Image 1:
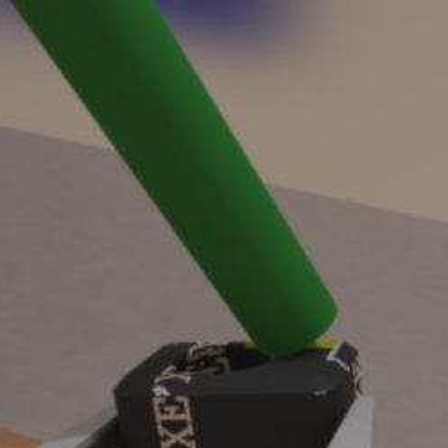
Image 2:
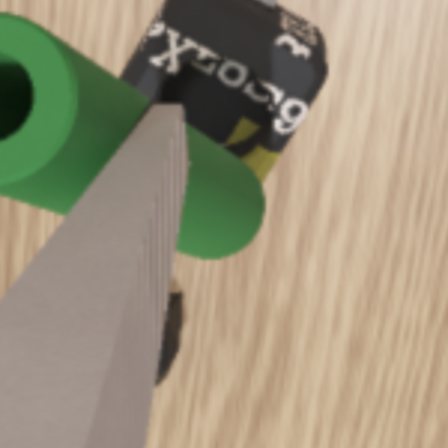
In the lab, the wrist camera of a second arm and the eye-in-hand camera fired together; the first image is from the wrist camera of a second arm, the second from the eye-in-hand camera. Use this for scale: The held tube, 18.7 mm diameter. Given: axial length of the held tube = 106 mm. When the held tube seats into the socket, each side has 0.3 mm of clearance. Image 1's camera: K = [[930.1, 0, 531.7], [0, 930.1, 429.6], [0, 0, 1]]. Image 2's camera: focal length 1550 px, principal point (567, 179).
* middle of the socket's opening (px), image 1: (224, 357)
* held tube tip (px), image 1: (296, 324)
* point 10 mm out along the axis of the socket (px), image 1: (217, 309)
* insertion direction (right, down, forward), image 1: [0.02, 0.93, 0.37]
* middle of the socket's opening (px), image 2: (214, 113)
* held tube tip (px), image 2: (211, 205)
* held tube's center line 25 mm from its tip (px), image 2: (176, 188)
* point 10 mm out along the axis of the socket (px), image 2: (211, 131)
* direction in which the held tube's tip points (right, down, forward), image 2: [-0.01, 0.12, 0.99]
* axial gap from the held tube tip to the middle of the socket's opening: 0.46 cm
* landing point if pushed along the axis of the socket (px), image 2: (212, 196)
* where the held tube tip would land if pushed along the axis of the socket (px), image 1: (299, 346)
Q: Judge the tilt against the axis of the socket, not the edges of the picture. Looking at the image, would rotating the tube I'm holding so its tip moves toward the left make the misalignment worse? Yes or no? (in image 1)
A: No
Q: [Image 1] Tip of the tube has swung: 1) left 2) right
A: 2
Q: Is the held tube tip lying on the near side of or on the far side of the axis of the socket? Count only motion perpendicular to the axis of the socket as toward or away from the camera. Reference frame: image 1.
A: far side
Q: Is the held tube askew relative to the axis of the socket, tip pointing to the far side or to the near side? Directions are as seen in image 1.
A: far side
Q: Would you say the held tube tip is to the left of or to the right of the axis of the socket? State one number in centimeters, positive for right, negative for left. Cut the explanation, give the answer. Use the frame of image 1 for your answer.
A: 1.50
